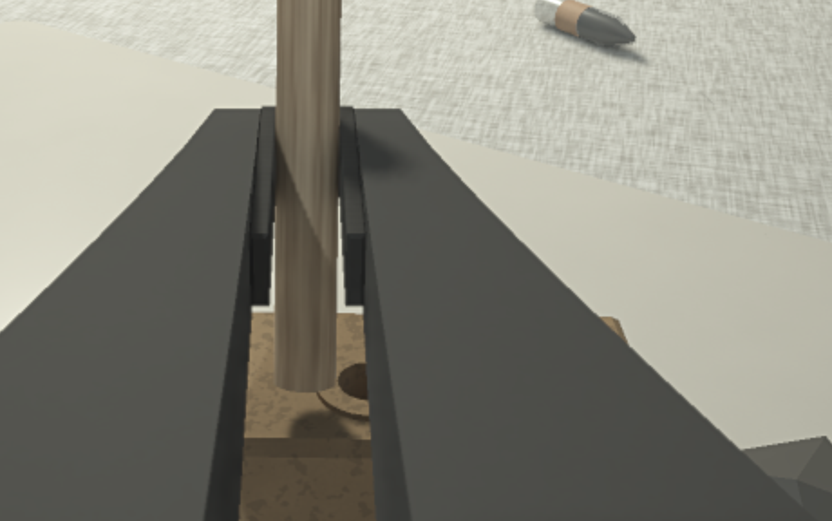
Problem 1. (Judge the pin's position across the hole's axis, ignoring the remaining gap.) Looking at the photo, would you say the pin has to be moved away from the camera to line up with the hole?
Yes
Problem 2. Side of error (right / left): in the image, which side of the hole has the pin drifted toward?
Left
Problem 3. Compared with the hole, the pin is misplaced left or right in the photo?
Left
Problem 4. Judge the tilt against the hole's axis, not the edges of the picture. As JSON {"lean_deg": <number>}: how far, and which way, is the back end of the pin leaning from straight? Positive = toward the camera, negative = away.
{"lean_deg": -18}
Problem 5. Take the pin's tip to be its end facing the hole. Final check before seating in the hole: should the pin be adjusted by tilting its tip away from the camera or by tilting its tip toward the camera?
It should be adjusted by tilting its tip 18° away from the camera.
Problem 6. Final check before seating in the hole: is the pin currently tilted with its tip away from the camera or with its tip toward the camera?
It is tilted with its tip 18° toward the camera.
